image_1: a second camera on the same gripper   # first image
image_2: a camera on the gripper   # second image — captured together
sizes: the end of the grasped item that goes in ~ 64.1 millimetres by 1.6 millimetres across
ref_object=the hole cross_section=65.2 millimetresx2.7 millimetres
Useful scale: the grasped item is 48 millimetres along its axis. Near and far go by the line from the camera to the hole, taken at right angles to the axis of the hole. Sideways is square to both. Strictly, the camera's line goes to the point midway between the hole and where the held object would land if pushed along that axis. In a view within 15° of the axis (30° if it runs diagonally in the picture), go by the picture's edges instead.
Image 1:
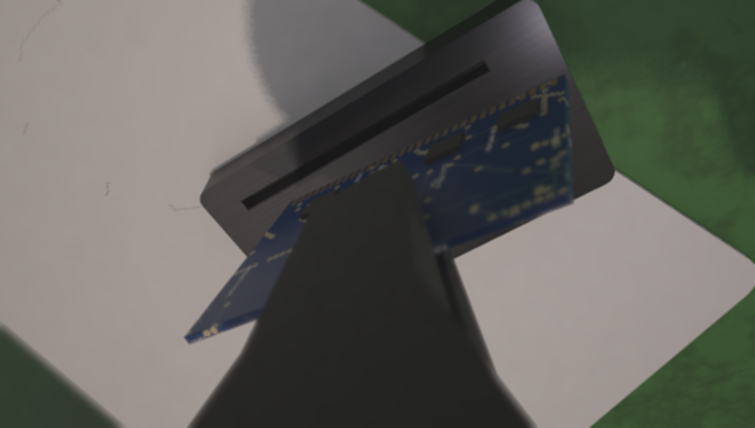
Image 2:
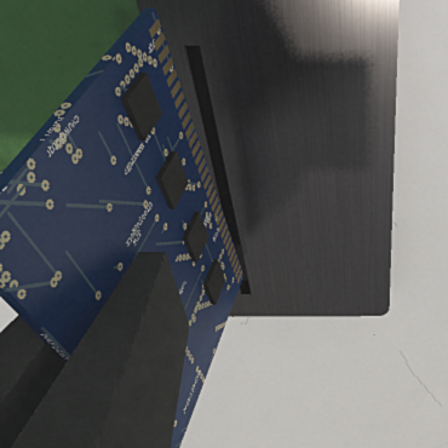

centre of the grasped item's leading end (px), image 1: [414, 147]
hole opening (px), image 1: [357, 140]
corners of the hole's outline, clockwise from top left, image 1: [241, 201], [482, 61], [488, 72], [248, 210]
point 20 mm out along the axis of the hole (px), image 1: [355, 181]
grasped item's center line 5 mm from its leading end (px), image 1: [409, 157]
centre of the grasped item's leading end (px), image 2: [207, 174]
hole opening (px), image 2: [223, 192]
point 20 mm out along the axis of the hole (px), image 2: [203, 242]
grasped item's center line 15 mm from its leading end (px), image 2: [180, 228]
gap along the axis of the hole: 14.5 mm
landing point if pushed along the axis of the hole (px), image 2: [222, 142]
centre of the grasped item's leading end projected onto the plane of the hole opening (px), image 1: [410, 120]

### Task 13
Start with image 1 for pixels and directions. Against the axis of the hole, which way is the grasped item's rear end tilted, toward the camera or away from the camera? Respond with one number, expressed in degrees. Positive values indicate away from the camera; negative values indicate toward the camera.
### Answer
-1

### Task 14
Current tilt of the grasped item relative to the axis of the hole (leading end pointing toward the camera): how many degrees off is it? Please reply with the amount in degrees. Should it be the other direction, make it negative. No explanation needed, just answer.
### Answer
-1

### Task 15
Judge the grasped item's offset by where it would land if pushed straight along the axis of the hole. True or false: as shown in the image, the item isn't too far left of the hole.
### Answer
True

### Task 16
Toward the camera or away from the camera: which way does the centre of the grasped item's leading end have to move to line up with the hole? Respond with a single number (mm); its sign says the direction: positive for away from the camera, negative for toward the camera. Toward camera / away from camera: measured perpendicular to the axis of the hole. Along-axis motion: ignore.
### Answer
4.4

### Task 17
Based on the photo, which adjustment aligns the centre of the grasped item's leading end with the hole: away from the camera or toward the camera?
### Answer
away

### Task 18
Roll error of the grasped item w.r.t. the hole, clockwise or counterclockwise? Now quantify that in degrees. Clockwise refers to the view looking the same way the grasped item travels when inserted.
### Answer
0°
